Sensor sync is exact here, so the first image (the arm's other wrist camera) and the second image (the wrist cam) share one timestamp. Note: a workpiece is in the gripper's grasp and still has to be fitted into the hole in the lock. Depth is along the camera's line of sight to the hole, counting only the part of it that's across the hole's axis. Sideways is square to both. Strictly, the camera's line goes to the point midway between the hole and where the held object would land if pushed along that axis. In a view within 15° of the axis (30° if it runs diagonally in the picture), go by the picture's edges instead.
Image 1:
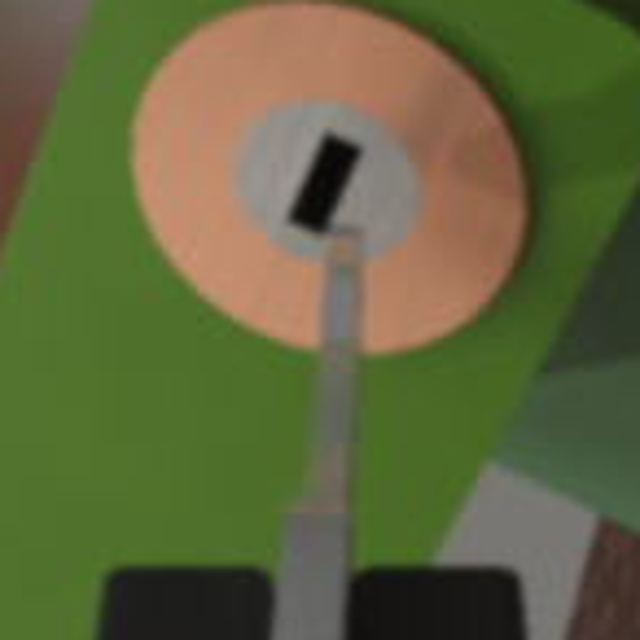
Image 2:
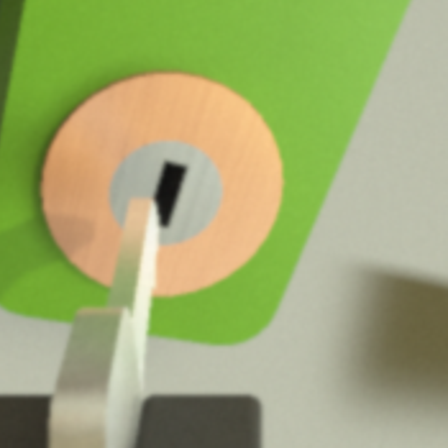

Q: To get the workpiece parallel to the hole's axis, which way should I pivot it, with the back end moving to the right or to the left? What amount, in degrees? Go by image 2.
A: 10 degrees right

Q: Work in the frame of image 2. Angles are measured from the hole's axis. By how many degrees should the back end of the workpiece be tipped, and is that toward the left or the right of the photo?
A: 10°, toward the right.

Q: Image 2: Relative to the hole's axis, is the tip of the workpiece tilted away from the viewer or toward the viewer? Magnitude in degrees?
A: 6 degrees away

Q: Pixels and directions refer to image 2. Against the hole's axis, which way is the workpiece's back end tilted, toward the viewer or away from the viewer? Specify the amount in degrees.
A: 6 degrees toward

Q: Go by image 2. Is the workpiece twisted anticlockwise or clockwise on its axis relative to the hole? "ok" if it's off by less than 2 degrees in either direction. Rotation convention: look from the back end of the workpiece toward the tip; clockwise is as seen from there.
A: anticlockwise

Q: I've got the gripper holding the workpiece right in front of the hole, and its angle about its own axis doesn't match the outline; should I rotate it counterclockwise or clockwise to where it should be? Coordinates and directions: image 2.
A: Rotate it 21° clockwise.

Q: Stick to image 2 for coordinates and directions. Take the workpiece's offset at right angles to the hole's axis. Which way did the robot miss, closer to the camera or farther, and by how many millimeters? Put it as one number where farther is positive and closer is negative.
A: -1 mm

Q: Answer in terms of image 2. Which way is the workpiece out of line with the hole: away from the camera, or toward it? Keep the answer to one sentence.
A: It is out of line toward the camera.

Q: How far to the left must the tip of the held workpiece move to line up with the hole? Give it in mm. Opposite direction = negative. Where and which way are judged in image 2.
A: -3

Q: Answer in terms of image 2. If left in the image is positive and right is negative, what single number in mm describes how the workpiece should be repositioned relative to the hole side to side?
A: -3 mm
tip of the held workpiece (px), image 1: (347, 240)
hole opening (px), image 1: (324, 184)
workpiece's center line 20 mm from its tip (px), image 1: (332, 441)
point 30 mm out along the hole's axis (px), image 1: (200, 441)
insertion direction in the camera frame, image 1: [0.24, -0.40, 0.88]
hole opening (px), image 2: (166, 194)
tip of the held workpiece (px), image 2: (146, 220)
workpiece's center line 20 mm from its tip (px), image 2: (131, 308)
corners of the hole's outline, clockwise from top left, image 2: (164, 159), (188, 165), (168, 228), (144, 223)
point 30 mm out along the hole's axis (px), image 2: (215, 338)
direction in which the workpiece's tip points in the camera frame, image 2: [-0.05, -0.57, 0.82]
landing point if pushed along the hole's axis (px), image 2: (139, 195)
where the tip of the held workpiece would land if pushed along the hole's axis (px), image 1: (368, 193)

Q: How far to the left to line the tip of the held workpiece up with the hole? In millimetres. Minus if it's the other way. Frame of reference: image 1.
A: 3

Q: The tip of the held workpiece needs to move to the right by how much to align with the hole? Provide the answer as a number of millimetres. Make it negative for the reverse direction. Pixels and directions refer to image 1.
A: -3
